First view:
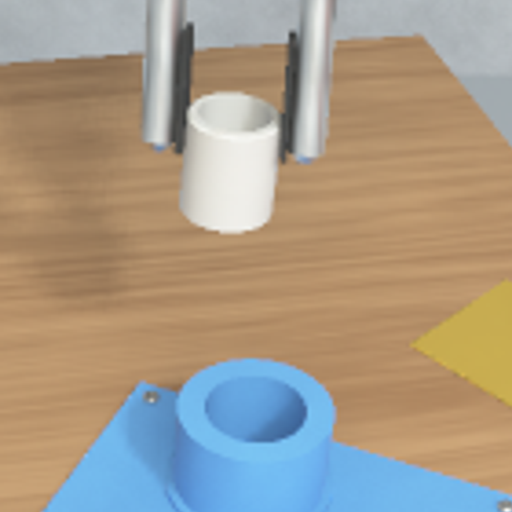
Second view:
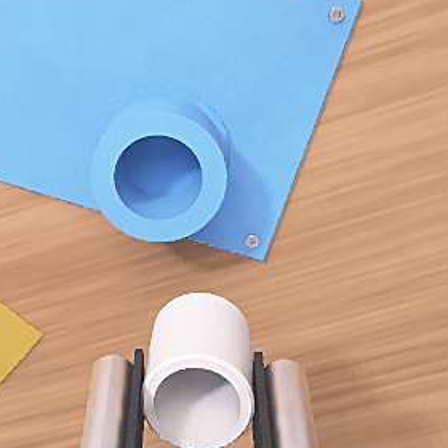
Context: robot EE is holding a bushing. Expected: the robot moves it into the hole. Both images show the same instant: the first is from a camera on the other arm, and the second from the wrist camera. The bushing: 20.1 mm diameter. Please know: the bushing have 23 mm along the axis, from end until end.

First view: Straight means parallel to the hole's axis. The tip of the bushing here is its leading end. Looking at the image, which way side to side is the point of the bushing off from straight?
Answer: Left
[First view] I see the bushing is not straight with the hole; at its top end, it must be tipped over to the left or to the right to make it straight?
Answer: It must be tipped to the left.
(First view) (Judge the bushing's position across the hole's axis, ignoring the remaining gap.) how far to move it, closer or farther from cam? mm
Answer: closer, 23.1 mm
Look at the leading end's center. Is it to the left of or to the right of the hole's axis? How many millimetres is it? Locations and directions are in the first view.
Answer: 9.9 mm left
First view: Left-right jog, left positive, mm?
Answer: -9.9 mm
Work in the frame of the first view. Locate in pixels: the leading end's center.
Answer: [225, 206]
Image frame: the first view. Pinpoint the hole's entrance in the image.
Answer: [256, 408]
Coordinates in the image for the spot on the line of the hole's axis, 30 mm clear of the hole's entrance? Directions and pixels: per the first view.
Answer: [266, 297]
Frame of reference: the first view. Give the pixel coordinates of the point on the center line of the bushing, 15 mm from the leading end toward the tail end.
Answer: [232, 145]
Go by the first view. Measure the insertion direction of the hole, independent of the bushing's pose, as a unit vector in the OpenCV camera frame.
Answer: [0.01, 0.83, 0.56]
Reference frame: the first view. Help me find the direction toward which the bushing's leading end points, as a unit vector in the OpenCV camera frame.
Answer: [-0.03, 0.83, 0.55]
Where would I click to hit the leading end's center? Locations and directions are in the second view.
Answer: [201, 336]
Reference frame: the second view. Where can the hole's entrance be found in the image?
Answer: [158, 178]
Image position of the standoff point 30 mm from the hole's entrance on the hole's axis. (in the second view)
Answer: [150, 221]
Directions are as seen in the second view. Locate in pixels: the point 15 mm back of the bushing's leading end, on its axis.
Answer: [198, 379]
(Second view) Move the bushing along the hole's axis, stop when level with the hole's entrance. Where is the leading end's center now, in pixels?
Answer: [200, 262]
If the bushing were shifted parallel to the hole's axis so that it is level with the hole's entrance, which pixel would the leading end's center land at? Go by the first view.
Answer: [217, 339]
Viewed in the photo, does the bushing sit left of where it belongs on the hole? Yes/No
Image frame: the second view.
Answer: No
